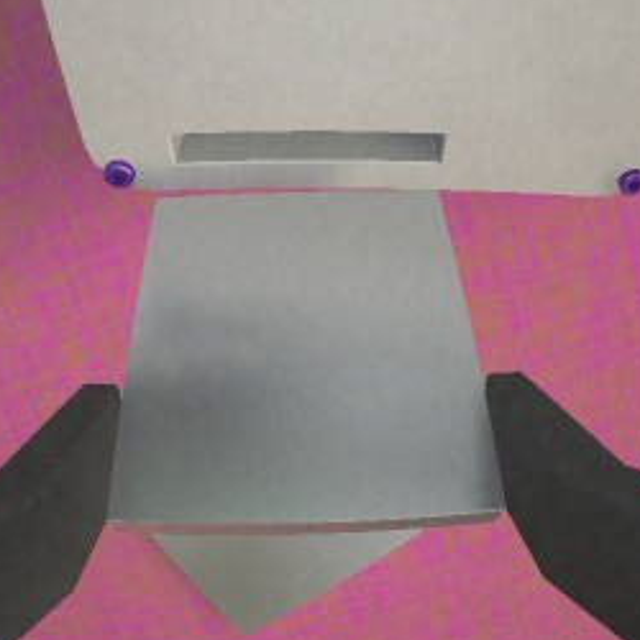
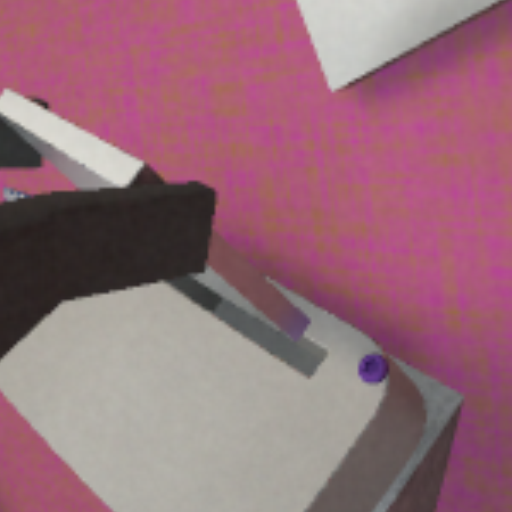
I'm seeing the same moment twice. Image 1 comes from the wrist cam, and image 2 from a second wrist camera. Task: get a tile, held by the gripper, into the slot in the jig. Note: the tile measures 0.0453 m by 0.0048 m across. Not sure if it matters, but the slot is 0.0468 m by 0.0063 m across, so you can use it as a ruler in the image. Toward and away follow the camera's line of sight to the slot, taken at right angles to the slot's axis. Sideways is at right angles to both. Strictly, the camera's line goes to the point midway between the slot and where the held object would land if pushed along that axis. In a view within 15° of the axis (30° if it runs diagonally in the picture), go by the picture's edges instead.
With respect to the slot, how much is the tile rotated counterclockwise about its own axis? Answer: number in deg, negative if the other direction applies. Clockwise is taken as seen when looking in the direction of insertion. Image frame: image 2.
0

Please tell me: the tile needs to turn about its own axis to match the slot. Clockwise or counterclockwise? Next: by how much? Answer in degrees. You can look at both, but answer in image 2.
0 degrees

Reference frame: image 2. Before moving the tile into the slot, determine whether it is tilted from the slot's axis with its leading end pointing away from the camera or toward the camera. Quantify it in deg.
2 degrees toward

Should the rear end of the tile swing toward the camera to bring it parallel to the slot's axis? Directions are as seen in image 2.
yes

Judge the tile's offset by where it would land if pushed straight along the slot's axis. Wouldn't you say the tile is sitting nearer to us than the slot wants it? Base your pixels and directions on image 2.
Yes

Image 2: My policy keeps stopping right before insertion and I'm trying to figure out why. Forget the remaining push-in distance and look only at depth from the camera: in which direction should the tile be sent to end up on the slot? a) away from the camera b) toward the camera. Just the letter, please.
a
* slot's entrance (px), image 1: (307, 147)
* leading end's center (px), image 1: (297, 202)
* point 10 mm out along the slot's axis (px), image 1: (307, 186)
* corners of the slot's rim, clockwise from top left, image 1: (169, 136), (444, 135), (439, 163), (175, 164)
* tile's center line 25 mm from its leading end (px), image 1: (301, 329)
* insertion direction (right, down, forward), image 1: [0.01, -0.81, 0.58]
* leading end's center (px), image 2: (224, 284)
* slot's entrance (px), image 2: (239, 313)
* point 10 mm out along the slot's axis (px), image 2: (216, 292)
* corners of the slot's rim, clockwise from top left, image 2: (179, 258), (329, 350), (310, 377), (163, 279)
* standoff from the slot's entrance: 11.2 mm
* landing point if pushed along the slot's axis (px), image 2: (250, 307)
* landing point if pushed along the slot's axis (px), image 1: (298, 157)
